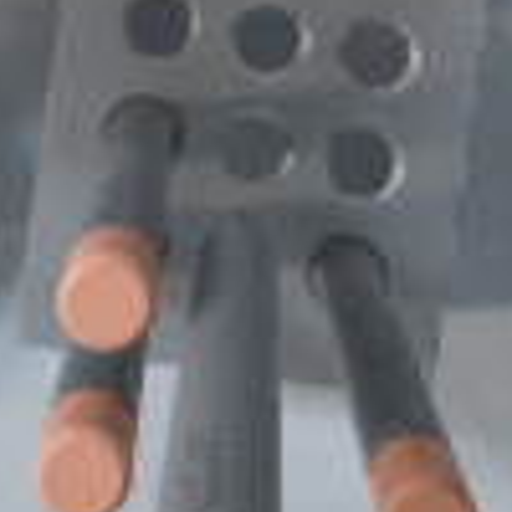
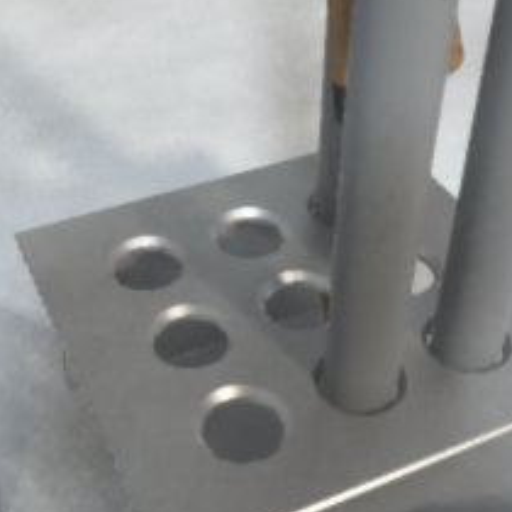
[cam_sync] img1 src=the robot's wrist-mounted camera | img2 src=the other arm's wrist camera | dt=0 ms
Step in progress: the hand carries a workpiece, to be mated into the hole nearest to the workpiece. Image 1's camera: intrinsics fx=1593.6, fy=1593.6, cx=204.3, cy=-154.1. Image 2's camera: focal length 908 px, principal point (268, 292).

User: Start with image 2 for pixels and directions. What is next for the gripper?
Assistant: Tilt the workpiece's rear end 2° to the left, pivoting on its leading end. Move the workpiece 4.1 mm to the left. Then push it straight in.
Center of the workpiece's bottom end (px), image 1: (242, 213)
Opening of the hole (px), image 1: (253, 149)
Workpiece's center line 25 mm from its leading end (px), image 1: (238, 258)
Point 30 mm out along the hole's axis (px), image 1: (258, 186)
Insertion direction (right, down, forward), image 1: [0.00, 0.00, 1.00]
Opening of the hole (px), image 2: (300, 299)
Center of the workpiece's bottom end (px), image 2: (339, 120)
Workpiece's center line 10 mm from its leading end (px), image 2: (347, 55)
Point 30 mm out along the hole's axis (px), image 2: (308, 142)
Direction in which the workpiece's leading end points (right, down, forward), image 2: [-0.05, 0.72, 0.69]
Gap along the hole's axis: 33.9 mm
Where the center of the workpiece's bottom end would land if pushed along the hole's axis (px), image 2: (325, 301)
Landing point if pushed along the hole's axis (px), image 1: (237, 168)

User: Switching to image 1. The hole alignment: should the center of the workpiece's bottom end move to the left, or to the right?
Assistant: Right

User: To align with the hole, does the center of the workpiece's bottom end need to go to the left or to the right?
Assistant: Right

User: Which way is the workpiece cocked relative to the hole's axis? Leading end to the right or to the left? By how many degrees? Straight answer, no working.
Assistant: 2° right
